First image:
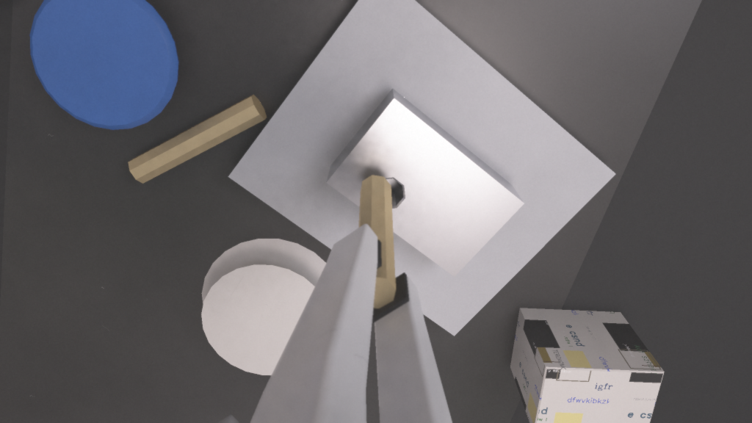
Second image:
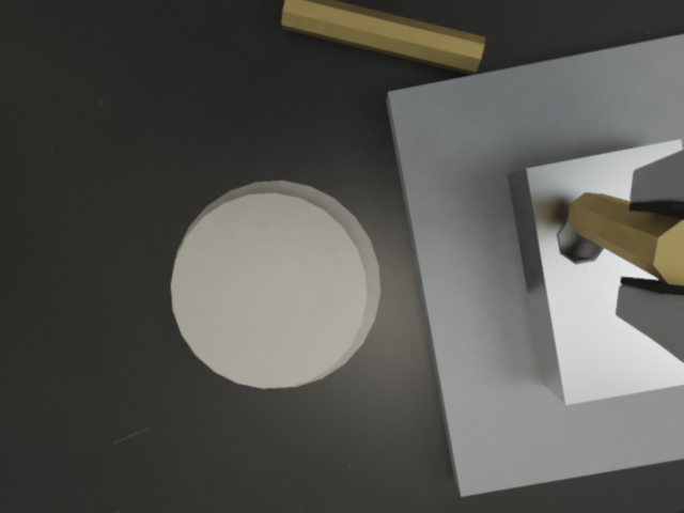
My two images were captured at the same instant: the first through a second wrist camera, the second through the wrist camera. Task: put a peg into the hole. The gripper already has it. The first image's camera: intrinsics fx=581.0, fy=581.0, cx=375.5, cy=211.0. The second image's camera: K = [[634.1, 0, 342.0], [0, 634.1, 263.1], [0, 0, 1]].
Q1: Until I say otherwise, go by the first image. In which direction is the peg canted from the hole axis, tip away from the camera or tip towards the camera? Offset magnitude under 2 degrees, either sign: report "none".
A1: Towards

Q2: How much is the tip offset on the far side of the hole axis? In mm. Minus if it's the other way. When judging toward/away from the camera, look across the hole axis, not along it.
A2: -5

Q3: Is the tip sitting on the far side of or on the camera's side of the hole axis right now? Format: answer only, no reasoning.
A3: Camera's side
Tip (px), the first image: (375, 188)
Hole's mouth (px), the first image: (388, 193)
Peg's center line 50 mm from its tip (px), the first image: (375, 260)
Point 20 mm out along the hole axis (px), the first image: (389, 211)
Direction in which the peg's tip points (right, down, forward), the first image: [0.00, -0.51, 0.86]
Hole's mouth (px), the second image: (581, 239)
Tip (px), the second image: (590, 213)
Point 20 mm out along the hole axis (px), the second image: (608, 242)
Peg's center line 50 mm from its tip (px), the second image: (655, 240)
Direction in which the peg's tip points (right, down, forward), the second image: [0.12, -0.18, 0.98]
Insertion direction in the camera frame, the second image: [0.02, -0.07, 1.00]
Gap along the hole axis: 8 mm
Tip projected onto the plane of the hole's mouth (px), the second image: (580, 214)
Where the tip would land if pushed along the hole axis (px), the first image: (375, 181)
